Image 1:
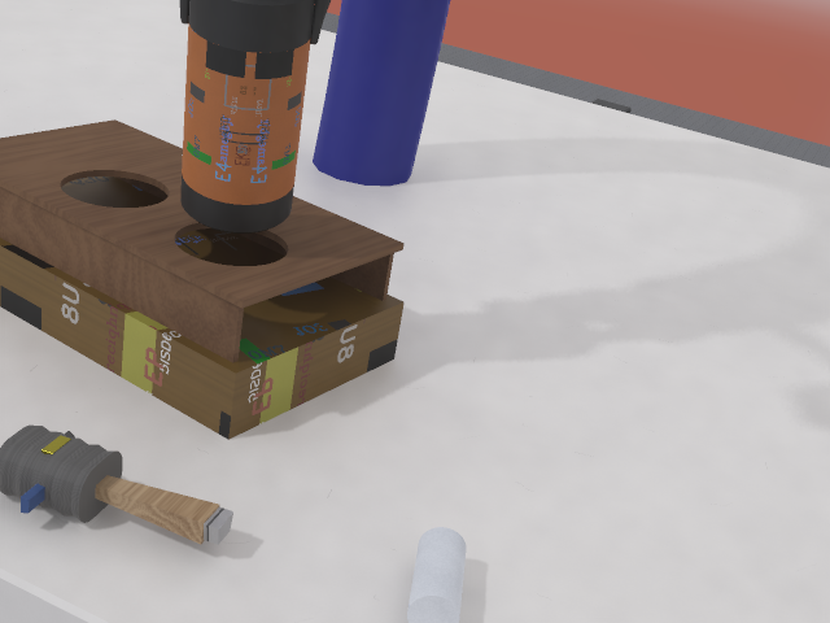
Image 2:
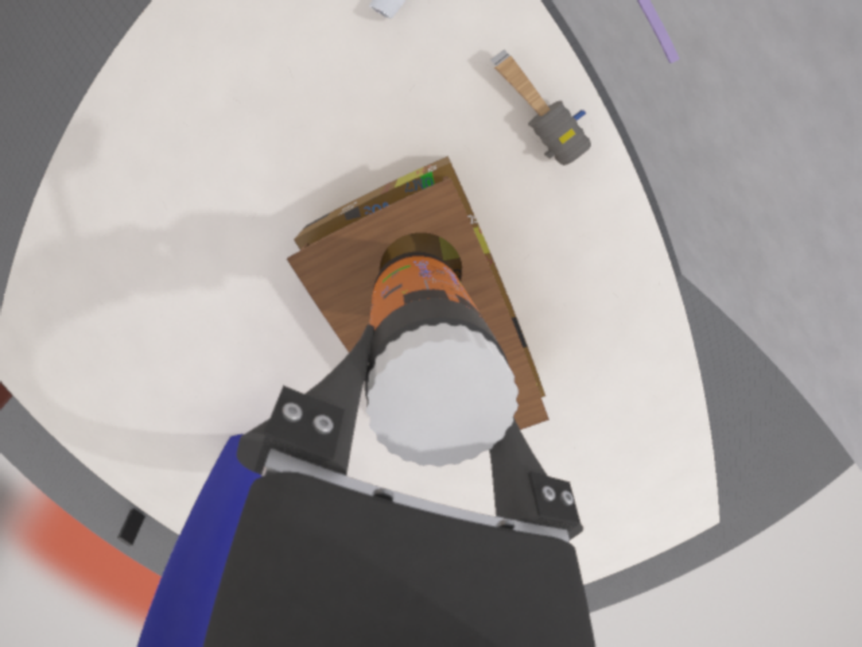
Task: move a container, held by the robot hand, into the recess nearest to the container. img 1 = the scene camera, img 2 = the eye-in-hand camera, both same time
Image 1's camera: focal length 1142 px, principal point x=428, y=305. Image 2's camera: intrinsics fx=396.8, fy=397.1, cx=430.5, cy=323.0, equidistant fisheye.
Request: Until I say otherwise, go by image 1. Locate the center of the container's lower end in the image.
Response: x=236, y=205

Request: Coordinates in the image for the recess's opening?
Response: x=231, y=242

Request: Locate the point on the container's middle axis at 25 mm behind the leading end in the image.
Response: x=240, y=157

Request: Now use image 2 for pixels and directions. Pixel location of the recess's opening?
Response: x=420, y=272

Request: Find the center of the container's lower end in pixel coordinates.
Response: x=415, y=292

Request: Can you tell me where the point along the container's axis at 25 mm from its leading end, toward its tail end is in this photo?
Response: x=419, y=306

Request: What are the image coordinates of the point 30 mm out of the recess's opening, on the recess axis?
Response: x=420, y=294

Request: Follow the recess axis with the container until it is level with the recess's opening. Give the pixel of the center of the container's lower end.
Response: x=416, y=280

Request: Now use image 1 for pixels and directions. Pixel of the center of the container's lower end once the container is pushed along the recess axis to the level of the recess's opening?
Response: x=233, y=237

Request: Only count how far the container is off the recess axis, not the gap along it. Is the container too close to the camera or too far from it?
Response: Too far

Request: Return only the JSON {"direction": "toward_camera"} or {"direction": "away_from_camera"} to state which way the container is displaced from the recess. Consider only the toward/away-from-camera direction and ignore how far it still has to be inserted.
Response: {"direction": "away_from_camera"}

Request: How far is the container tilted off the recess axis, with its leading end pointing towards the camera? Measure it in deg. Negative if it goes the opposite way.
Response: -12

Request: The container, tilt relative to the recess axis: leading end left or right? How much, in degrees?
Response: 1° right
